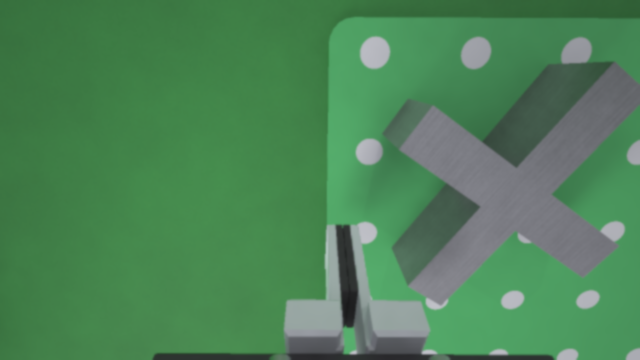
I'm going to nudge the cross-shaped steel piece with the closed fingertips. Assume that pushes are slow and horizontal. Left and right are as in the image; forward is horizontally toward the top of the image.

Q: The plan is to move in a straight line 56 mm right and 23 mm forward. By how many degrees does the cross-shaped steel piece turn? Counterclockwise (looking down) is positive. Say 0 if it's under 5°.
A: 0

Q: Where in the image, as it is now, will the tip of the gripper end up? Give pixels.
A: (500, 184)

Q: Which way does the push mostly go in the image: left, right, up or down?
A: right

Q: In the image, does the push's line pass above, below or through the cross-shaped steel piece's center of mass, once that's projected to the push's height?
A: Through it

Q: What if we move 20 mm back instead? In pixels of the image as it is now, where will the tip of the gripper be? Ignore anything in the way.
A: (340, 286)

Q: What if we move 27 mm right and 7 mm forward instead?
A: (413, 224)

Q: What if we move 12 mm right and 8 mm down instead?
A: (368, 232)

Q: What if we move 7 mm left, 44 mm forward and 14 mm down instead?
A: (322, 118)

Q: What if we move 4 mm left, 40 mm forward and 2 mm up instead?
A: (331, 139)
